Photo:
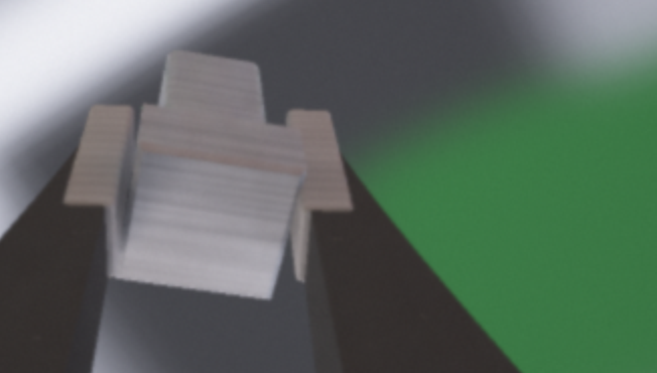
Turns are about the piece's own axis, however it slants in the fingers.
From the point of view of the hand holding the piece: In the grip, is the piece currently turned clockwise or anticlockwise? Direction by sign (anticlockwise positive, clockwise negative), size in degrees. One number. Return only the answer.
-9.4
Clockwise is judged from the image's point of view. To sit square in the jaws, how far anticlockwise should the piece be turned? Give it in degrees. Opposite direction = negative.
9.4
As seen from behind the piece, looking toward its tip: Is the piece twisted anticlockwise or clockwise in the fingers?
clockwise
